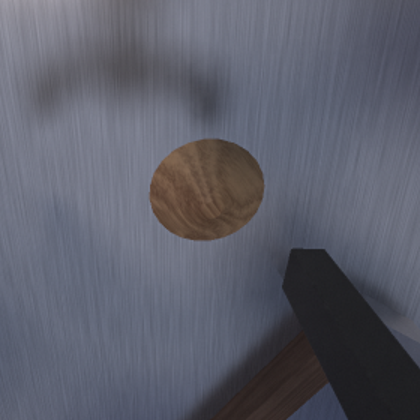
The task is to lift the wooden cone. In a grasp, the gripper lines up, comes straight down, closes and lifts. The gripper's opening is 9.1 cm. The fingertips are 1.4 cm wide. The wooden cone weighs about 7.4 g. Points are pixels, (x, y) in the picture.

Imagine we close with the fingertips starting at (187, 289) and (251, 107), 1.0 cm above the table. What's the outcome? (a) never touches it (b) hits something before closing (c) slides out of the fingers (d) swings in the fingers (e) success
c
